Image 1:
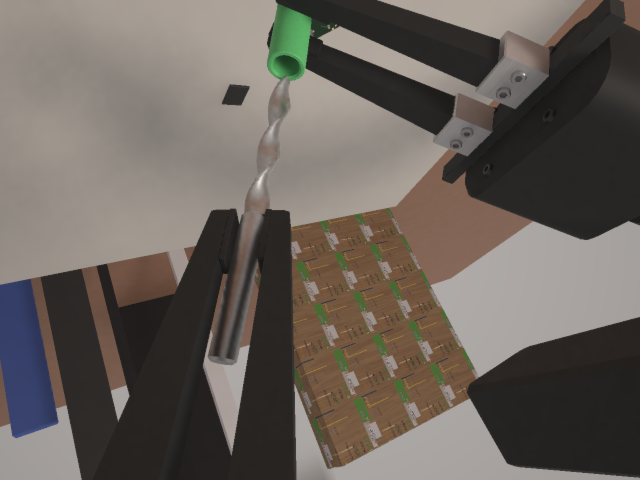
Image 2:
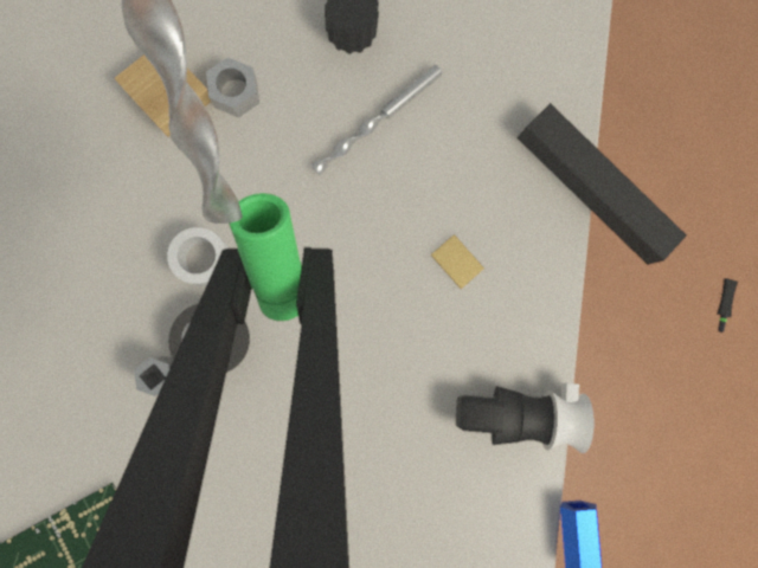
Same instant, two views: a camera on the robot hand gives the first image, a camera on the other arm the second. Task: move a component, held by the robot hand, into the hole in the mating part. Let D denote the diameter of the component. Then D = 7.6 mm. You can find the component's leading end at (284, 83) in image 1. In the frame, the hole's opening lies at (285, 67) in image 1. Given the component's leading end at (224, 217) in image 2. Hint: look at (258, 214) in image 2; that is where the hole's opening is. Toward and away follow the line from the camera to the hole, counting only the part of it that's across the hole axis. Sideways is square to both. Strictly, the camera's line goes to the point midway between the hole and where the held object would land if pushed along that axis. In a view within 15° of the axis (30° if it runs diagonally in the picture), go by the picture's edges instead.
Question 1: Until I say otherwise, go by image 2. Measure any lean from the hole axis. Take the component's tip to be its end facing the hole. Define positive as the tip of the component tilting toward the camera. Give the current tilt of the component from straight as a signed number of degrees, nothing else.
3

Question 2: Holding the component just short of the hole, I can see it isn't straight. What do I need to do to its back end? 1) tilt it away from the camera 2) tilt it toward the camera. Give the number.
2

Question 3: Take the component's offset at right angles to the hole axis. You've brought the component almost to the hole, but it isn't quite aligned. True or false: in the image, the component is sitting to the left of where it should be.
True

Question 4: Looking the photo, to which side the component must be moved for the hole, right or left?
Right
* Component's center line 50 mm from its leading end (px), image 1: (256, 209)
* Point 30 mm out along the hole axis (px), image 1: (274, 140)
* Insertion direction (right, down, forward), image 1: [0.08, -0.90, 0.42]
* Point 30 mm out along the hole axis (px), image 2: (223, 91)
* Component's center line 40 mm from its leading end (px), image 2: (154, 27)
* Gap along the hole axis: 0.3 mm
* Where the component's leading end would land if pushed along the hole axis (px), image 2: (224, 218)
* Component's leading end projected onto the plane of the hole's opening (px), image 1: (284, 83)
